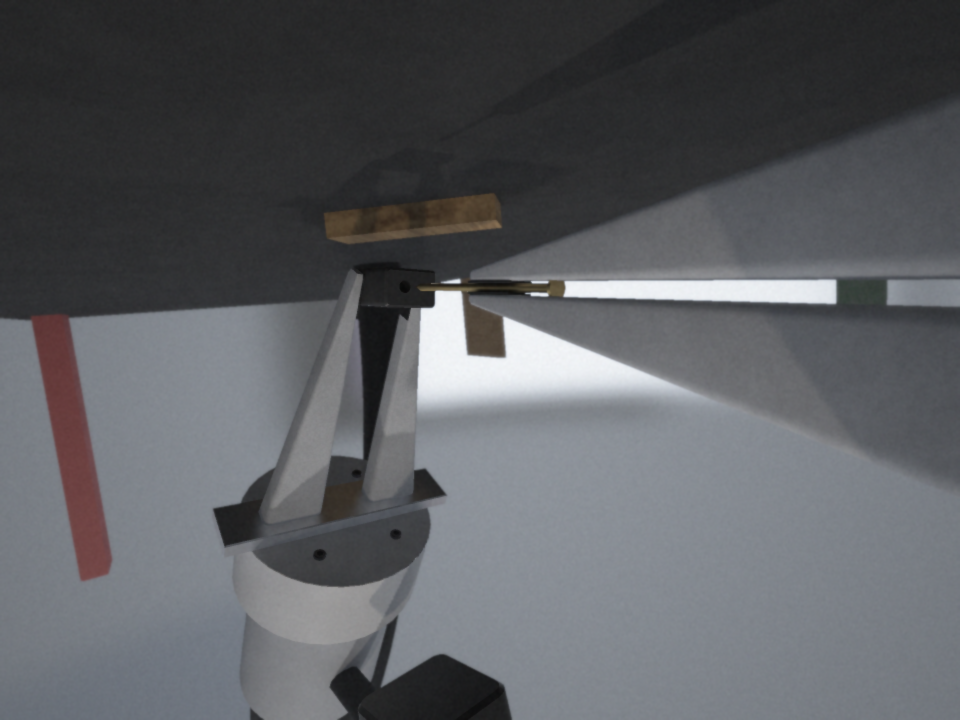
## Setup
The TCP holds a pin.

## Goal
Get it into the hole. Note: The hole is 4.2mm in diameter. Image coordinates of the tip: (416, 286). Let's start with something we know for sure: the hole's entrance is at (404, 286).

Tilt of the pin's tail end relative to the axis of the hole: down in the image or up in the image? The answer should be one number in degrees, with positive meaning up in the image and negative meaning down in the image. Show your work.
Tip at (416, 286)
50 mm back along its center line: (523, 288)
If it were straight, that would be at (523, 288)
The difference has a component of 0.0 px up in the image
At about 4.23 px/mm, that's 0.0 / 4.23 = 0.0 mm
Its tail end leans asin(0.0 / 50) = 0° that way
Final answer: 0
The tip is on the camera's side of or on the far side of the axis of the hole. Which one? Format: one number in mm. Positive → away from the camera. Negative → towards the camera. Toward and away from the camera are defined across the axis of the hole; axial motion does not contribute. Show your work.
Tip at (416, 286), hole at (404, 286)
Gap along the axis ≈ 10.6 mm
Pushed straight in, it lands at (399, 286)
Its miss has a component of 5.4 px towards the camera
Scale that way ≈ 2.66 px/mm
Offset = 5.4 / 2.66 = 2.0 mm
Final answer: -2.0
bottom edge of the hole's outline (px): (405, 293)
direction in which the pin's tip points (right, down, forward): [-0.61, -0.13, 0.78]
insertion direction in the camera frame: [-0.61, -0.13, 0.78]
